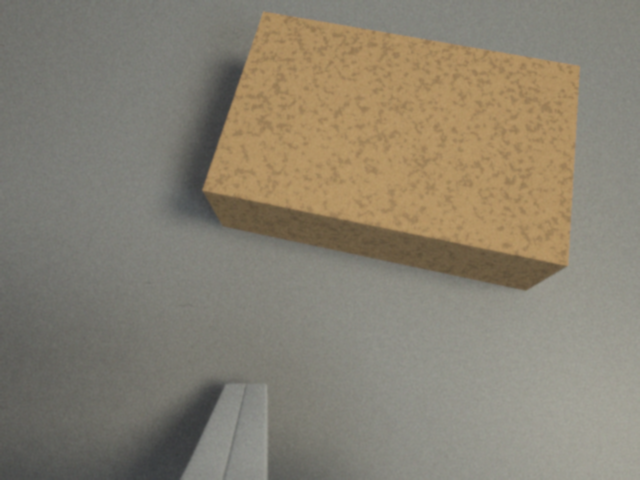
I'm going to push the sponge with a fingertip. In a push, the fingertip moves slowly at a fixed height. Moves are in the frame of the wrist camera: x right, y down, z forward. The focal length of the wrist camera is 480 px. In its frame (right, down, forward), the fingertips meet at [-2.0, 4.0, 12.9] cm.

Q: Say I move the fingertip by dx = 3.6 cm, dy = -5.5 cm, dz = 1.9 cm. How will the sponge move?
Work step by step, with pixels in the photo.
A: The push goes from [246, 388] to [372, 191].
In the photo, it goes mostly up.
The center of mass is at [393, 149]. Projected to the push's height, it's at [391, 157].
The push's line passes through the center of mass.
Pushing up, through the center of mass, slides it with almost no turn.
Answer: It slides along with almost no turn.
